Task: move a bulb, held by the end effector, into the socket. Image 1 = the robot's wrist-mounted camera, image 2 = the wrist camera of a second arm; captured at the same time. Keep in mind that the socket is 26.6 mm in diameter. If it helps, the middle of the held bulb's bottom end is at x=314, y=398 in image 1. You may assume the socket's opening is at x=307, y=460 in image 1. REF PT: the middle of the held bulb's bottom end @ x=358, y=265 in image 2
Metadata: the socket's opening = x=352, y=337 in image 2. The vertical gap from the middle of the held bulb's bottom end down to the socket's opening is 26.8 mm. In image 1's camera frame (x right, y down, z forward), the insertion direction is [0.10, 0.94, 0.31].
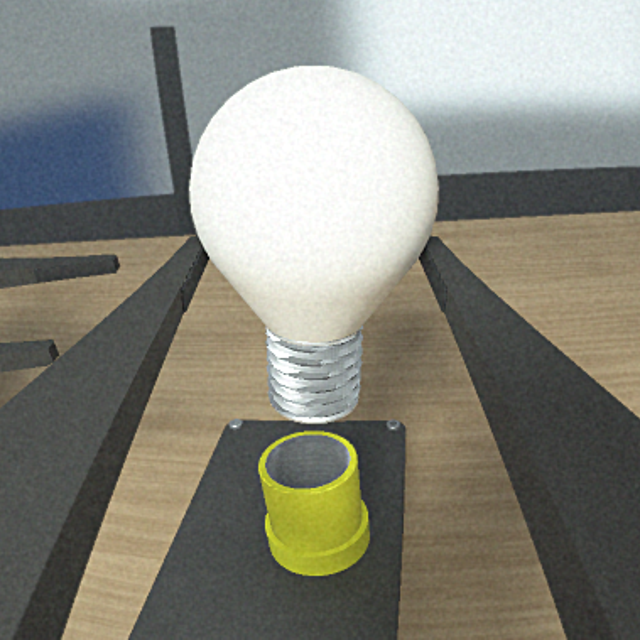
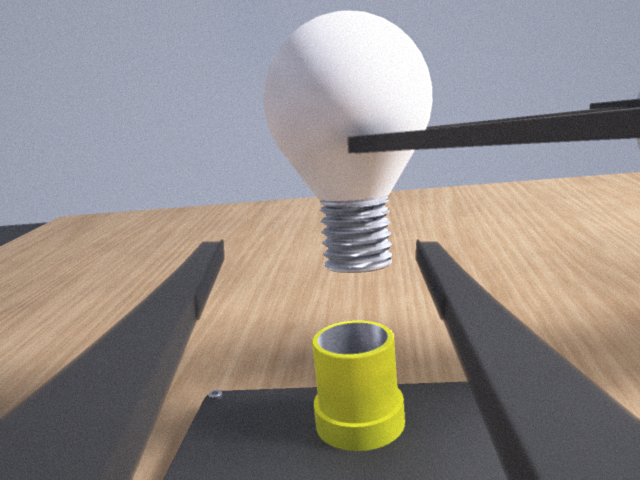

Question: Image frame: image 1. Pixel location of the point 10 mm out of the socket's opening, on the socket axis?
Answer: x=303, y=435
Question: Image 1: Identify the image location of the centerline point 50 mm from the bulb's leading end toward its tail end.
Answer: x=314, y=230
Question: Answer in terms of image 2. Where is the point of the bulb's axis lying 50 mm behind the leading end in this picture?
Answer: x=348, y=129
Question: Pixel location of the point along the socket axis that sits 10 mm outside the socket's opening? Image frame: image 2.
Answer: x=350, y=313
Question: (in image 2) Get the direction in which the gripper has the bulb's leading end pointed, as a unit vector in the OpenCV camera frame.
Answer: [0.08, 0.98, 0.18]
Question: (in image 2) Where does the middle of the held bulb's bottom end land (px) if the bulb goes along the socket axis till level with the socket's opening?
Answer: x=363, y=330
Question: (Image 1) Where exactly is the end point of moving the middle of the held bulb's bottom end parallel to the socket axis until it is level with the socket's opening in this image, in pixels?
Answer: x=323, y=469
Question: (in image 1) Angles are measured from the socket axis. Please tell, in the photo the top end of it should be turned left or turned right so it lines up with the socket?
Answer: left
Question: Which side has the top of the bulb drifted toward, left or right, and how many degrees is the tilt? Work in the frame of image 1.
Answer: Right, 5.8°
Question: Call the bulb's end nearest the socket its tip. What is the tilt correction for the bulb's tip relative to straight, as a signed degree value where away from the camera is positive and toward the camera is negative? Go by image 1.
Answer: -1.9°
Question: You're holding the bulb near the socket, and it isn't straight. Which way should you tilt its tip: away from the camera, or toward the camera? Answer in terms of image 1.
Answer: toward
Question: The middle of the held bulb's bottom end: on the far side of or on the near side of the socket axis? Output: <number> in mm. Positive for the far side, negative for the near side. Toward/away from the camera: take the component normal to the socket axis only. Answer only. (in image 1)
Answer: -5
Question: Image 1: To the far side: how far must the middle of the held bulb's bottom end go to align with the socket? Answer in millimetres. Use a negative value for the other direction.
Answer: 5
